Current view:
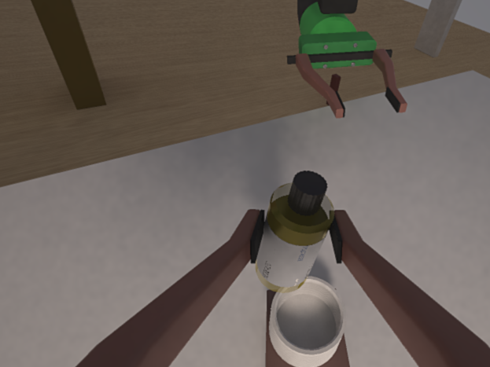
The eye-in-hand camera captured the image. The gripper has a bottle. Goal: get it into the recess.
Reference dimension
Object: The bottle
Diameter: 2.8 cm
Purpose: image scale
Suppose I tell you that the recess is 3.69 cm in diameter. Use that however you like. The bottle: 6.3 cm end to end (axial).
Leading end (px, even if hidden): (281,268)
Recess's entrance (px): (309,311)
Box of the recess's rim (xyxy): [276, 280, 341, 347]
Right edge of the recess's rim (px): (341,318)
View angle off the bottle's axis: 32 degrees
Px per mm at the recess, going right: 1.8
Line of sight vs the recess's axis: 27 degrees
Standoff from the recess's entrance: 29.7 mm
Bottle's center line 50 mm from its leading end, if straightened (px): (291,199)
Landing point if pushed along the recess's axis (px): (277,297)

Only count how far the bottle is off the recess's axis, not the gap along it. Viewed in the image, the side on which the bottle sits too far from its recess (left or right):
Left

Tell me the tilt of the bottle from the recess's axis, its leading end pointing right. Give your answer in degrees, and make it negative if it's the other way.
-6

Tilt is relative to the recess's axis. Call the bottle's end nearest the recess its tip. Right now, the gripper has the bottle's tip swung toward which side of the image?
Left

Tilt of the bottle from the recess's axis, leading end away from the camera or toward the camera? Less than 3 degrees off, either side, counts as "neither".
neither

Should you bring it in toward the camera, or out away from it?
In toward the camera

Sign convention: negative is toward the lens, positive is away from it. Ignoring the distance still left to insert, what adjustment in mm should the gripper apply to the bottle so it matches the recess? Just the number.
-3.4
